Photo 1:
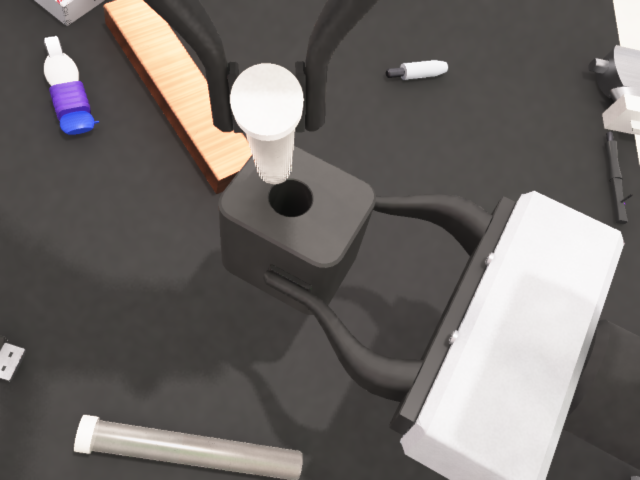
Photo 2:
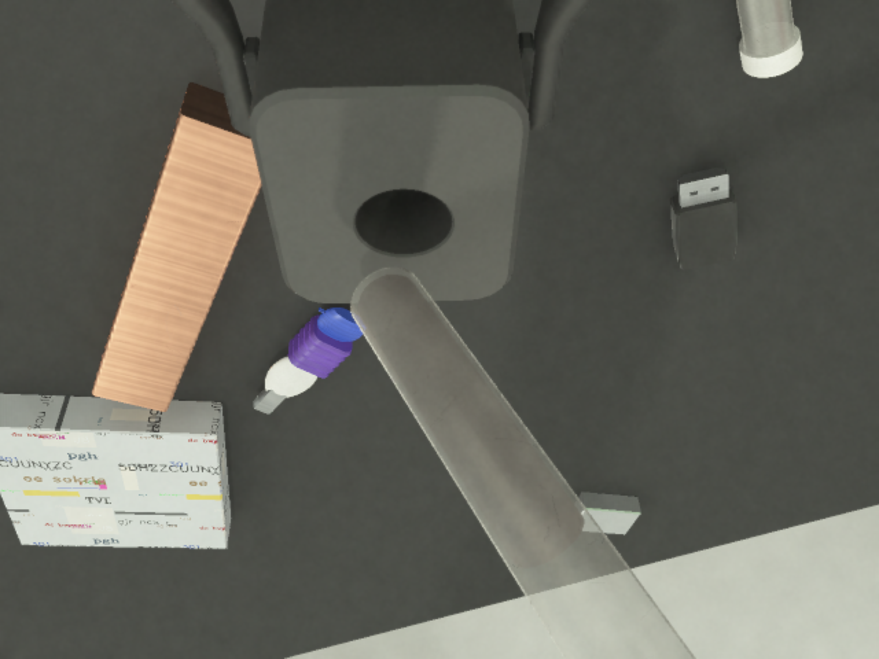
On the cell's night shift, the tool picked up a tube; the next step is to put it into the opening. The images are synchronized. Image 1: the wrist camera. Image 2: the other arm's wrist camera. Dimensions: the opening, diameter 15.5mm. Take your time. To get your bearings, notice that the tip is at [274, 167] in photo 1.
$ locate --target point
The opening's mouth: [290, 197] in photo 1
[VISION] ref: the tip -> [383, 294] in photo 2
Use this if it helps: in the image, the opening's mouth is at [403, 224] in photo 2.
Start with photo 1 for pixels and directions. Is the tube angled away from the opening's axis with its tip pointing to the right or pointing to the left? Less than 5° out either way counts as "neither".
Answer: neither
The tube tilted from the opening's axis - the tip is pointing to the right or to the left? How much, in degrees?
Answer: Right, 1°
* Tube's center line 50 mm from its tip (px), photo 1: [271, 140]
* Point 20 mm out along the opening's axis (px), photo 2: [405, 327]
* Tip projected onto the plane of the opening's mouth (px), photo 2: [383, 262]
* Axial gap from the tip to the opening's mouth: 6.8 mm
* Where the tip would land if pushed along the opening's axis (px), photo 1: [273, 178]
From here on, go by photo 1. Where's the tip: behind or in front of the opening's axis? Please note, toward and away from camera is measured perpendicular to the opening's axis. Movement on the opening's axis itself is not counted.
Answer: Behind
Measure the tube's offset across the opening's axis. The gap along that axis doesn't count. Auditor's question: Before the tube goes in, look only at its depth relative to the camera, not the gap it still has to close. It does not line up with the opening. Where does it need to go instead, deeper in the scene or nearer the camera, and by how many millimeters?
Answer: Nearer the camera, 7.4 mm
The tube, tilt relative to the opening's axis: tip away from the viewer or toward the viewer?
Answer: Away
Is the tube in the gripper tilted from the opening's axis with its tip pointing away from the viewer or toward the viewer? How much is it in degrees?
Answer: Away, 27°
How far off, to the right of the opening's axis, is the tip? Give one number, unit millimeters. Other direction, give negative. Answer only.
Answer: -6.8
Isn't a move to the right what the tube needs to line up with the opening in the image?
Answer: Yes
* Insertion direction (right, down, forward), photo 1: [-0.11, 0.48, 0.87]
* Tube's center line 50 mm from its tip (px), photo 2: [541, 529]
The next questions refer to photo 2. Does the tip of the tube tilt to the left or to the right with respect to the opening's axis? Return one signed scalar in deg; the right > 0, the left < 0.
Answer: -24
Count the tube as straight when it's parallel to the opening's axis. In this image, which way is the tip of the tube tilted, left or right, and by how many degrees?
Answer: Left, 24 degrees
